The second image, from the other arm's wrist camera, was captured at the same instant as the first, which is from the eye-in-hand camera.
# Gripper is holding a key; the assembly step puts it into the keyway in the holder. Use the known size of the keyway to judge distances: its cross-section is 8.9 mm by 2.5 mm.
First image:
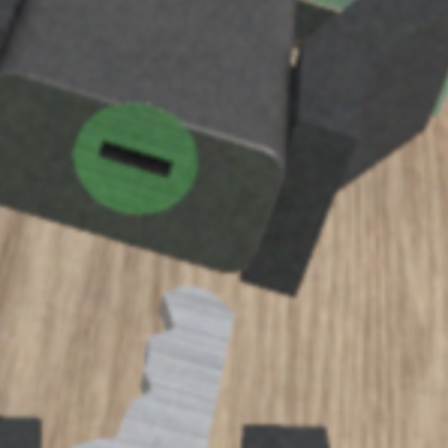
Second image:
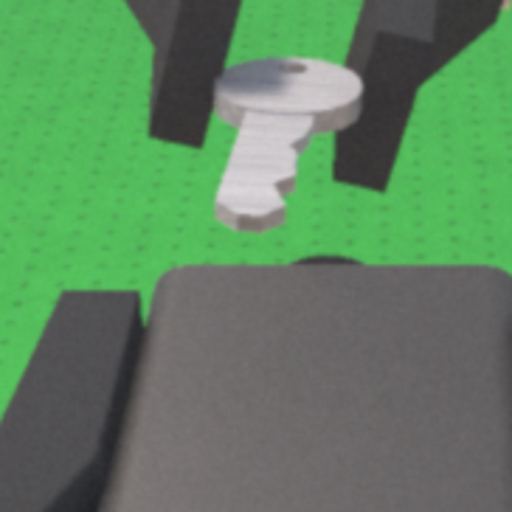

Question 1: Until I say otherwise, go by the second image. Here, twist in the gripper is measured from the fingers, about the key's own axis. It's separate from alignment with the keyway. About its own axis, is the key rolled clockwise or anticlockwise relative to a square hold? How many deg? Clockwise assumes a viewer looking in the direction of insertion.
13.0° clockwise
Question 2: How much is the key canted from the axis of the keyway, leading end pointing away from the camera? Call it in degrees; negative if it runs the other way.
-3.5
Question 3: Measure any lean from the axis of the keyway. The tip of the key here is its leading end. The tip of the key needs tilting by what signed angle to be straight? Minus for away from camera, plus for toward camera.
-3.5°
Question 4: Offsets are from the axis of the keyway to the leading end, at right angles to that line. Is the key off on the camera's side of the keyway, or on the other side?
the other side
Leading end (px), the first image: (197, 296)
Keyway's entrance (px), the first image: (135, 159)
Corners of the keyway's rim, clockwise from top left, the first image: (102, 139), (174, 161), (168, 178), (97, 156)
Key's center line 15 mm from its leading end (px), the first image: (177, 374)
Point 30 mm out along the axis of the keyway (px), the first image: (108, 282)
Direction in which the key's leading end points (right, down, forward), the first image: [0.10, -0.49, 0.86]
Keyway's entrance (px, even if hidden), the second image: (328, 317)
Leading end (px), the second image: (249, 223)
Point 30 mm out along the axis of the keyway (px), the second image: (340, 175)
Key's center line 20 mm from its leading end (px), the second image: (271, 152)
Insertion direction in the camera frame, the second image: [0.00, 0.43, -0.90]
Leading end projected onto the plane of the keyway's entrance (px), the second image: (230, 337)
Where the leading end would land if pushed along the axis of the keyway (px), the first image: (210, 200)
